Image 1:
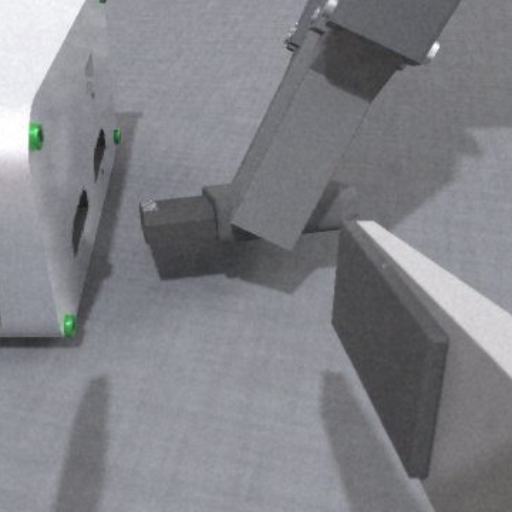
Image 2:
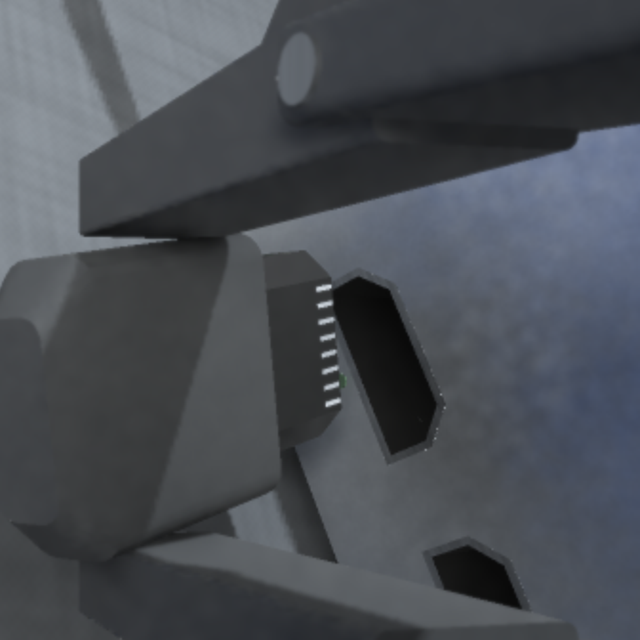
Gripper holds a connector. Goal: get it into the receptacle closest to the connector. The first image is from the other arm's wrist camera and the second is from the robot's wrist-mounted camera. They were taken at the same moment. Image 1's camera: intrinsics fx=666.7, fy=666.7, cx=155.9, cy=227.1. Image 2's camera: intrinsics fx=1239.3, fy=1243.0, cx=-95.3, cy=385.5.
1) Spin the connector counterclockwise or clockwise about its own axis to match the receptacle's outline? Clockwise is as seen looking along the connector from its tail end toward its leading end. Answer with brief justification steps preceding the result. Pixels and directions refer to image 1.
Across its leading end, its midline runs from (140,206) to (143,235)
Matched to the receptacle, that would run from (140,209) to (143,233)
So it's rolled about 23° clockwise
=> counterclockwise
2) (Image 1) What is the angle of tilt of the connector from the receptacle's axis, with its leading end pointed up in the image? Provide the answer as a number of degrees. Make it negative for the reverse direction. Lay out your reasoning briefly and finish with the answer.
Leading end at (141,221)
50 mm back along its center line: (336,199)
If it were straight, that would be at (344,218)
The difference has a component of 20.3 px up in the image
At about 3.99 px/mm, that's 20.3 / 3.99 = 5.1 mm
Its tail end leans asin(5.1 / 50) = 6° that way, so its leading end points down in the image
=> -6
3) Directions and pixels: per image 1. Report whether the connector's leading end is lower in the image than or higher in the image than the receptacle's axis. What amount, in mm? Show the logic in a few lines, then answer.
Leading end at (141,221), receptacle at (80,218)
Gap along the axis ≈ 16.1 mm
Pushed straight in, it lands at (79,222)
Its miss has a component of 3.7 px down in the image
Scale that way ≈ 3.92 px/mm
Offset = 3.7 / 3.92 = 0.9 mm
=> lower, 0.9 mm
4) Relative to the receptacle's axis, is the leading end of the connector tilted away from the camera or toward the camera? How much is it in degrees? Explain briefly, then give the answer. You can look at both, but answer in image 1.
If it were straight, the connector would be seen about 84° from end-on
It's seen about 92° from end-on
Its tail end leans 92 - 84 = 8° away from the camera, so its leading end points toward the camera
=> toward, 8°
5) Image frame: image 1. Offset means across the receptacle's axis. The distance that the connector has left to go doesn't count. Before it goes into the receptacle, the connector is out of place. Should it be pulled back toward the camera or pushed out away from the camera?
Pushed out
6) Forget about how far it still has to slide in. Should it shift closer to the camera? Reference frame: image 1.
No
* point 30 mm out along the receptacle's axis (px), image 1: (197,216)
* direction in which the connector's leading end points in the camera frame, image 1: [-0.99, 0.11, -0.05]
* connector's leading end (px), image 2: (308,343)
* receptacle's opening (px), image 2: (385,359)
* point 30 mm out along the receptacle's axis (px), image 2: (241,355)
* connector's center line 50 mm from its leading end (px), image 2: (35,417)
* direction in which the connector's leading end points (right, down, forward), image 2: [0.71, -0.16, 0.68]
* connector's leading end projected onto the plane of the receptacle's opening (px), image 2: (380,346)
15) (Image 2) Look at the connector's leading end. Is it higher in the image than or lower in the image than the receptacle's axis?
higher
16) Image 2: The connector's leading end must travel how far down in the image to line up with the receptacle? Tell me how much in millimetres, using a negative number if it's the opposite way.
1.6
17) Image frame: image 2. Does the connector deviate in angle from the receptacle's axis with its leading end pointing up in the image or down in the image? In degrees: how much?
up, 9°
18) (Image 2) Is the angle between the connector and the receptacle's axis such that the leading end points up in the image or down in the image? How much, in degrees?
up, 9°
